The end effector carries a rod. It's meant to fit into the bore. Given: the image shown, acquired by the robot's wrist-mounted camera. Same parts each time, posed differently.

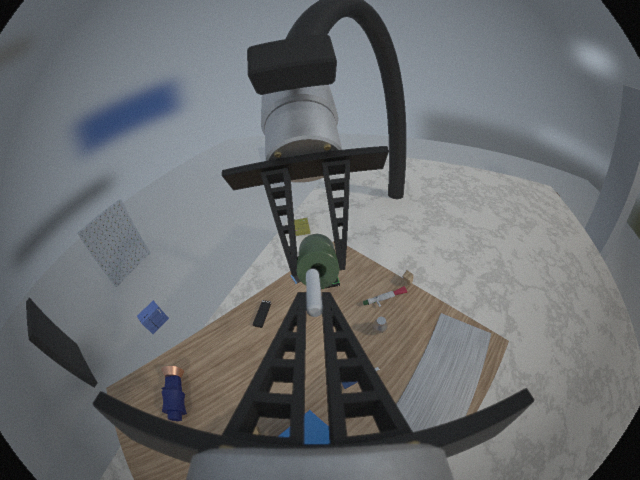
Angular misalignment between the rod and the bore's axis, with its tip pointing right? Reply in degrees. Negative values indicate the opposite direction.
-1

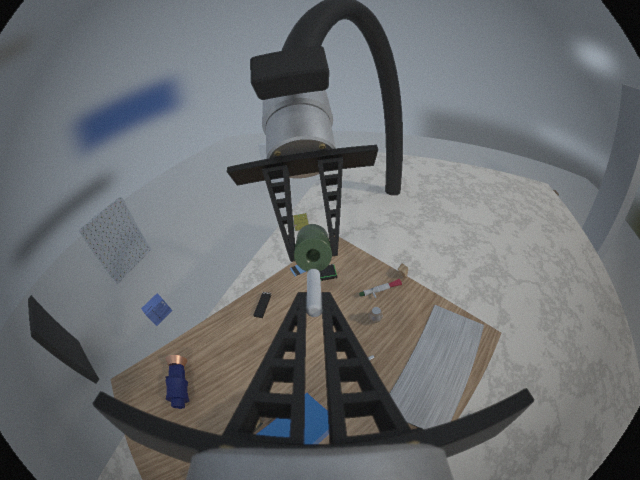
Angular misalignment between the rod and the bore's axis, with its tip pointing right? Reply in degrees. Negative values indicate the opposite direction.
0

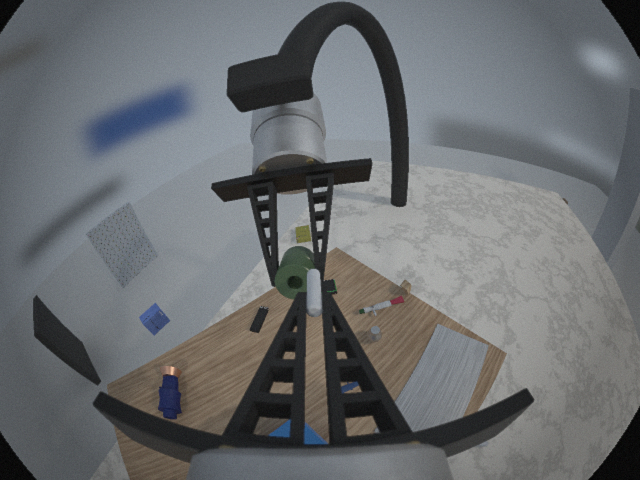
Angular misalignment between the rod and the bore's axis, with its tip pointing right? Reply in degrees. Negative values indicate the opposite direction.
-3

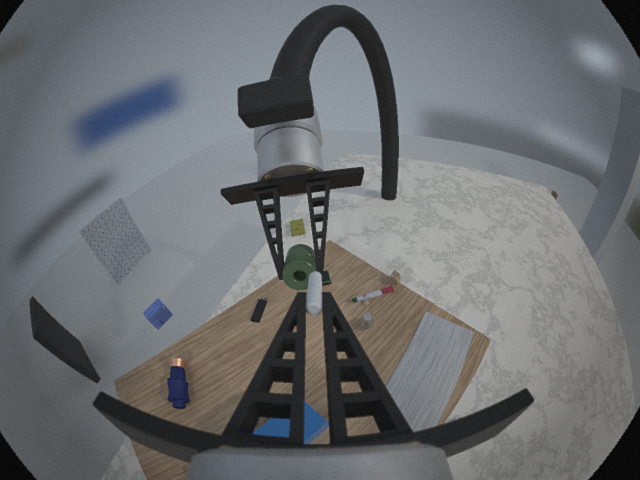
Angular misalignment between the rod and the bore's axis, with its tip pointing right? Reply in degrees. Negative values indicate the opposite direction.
3

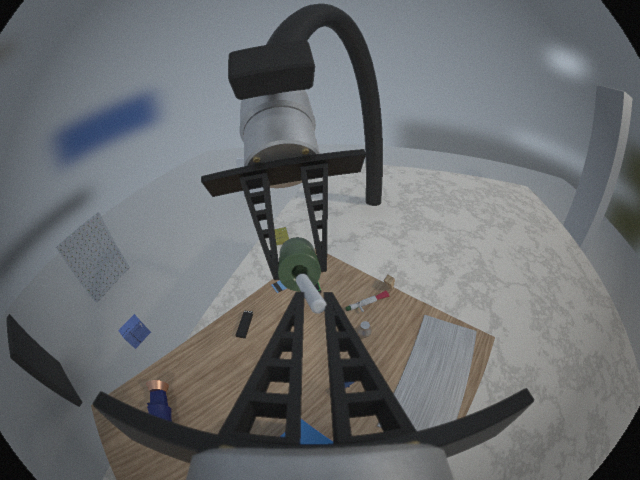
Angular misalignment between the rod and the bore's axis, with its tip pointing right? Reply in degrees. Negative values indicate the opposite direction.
-10

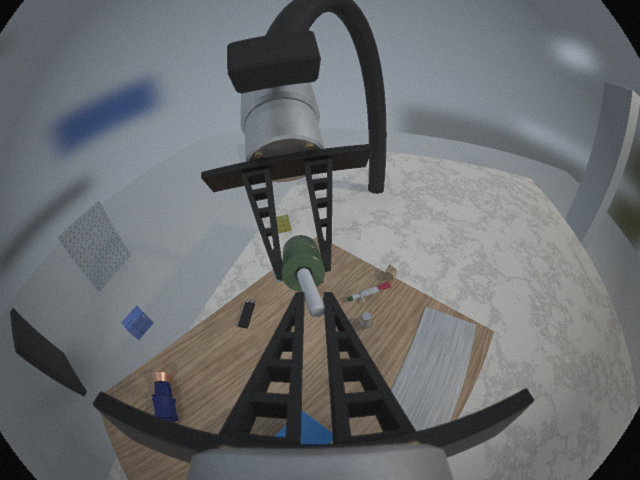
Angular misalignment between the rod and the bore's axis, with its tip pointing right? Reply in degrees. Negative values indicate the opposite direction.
-7

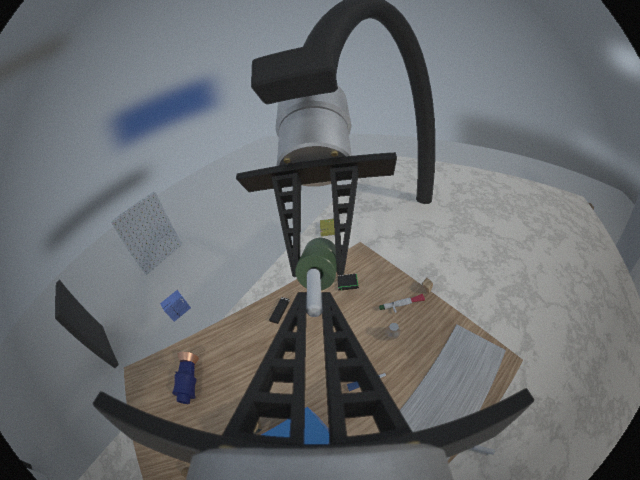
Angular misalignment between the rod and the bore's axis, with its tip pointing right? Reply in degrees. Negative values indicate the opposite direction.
-9

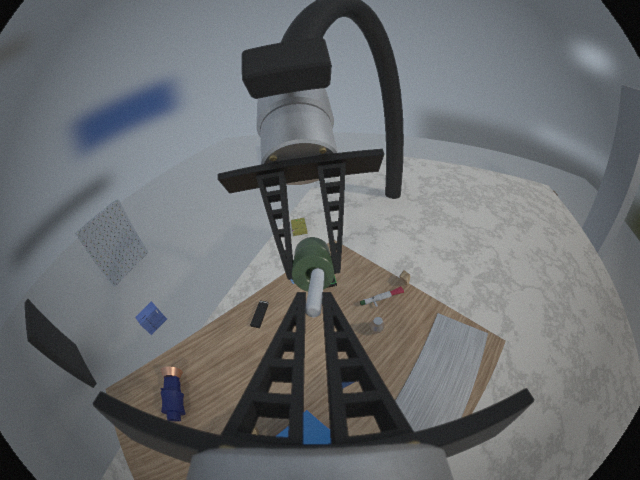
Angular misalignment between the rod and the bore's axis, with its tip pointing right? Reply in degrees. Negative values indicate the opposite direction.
6
